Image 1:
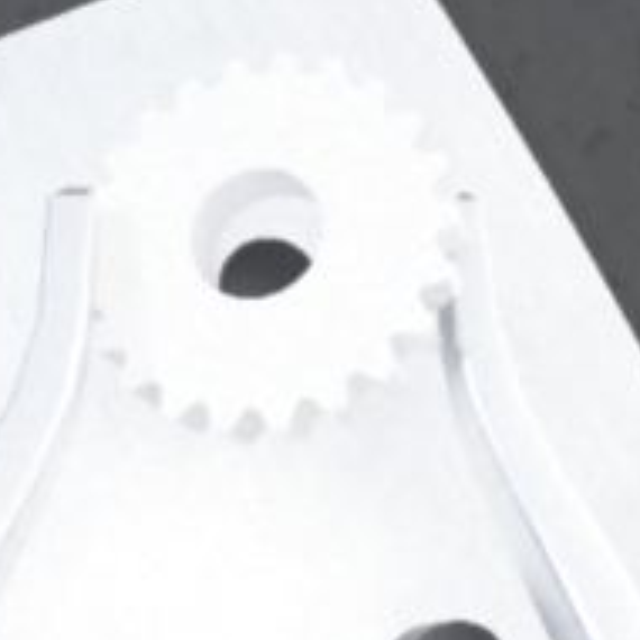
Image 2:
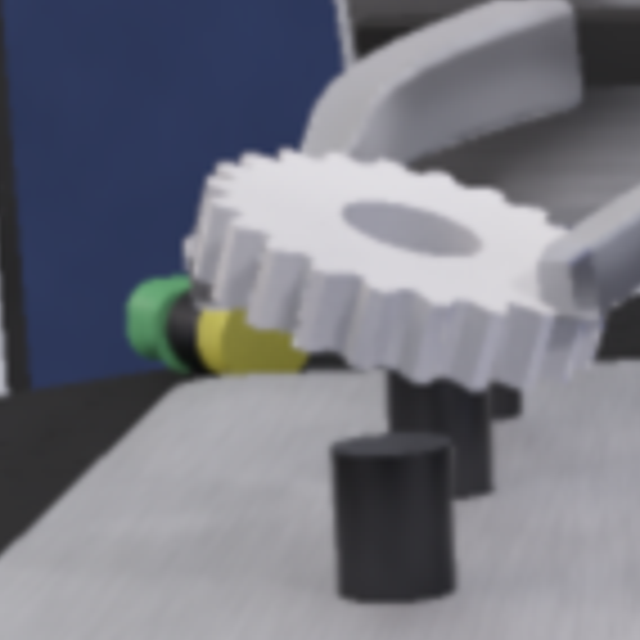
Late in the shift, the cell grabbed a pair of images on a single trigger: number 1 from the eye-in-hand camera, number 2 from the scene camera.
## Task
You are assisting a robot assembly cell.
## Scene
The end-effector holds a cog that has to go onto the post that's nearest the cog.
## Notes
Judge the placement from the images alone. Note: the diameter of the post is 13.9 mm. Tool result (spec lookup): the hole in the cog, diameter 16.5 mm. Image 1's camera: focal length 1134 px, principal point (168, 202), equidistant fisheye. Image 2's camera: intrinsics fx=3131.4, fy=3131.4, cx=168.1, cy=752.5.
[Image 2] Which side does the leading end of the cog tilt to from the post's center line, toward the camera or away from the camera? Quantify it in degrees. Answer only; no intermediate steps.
Away, 11.9 degrees

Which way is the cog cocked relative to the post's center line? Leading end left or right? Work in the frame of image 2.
Left

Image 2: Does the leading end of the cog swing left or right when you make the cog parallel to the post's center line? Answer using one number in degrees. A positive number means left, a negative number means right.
-16.5

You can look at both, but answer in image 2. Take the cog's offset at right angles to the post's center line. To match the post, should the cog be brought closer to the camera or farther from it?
Closer

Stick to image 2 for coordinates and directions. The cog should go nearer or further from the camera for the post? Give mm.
Nearer, 2 mm.
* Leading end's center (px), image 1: (277, 258)
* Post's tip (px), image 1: (269, 284)
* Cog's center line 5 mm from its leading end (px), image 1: (265, 244)
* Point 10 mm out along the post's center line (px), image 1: (274, 260)
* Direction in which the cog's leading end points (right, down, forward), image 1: [0.36, 0.38, 0.85]
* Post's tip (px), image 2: (390, 443)
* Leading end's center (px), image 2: (392, 303)
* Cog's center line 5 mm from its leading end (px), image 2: (403, 261)
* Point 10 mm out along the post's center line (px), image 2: (386, 356)
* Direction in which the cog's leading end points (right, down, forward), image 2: [-0.21, 0.86, 0.46]
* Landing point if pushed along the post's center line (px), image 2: (398, 441)
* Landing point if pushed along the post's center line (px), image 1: (269, 297)
